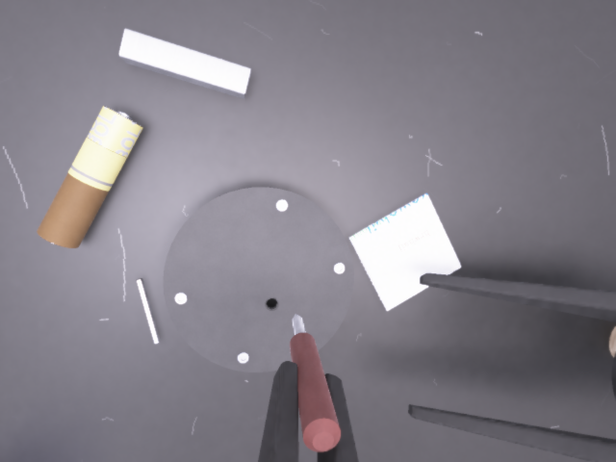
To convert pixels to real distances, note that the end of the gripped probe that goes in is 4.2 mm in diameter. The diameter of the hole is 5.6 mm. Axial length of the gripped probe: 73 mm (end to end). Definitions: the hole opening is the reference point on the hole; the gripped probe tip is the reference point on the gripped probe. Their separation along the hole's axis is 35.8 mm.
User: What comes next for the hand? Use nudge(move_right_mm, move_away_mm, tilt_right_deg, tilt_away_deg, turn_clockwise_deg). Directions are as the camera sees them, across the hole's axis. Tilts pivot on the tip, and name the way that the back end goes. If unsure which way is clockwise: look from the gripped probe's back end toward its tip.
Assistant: nudge(-8.8, 4.2, 4, -3, 0)
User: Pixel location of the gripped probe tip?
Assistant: (295, 314)
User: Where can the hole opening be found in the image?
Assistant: (272, 304)
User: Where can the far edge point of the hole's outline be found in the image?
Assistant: (273, 309)
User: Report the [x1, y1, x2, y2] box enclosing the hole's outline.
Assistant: [266, 298, 277, 309]
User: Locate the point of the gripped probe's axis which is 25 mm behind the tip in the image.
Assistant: (302, 343)
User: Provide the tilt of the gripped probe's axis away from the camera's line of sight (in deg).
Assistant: 24
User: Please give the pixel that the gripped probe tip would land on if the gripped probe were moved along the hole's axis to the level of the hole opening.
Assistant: (286, 290)
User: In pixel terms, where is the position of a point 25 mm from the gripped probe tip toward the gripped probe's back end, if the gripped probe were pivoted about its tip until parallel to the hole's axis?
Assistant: (305, 337)
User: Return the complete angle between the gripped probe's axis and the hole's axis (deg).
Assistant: 5
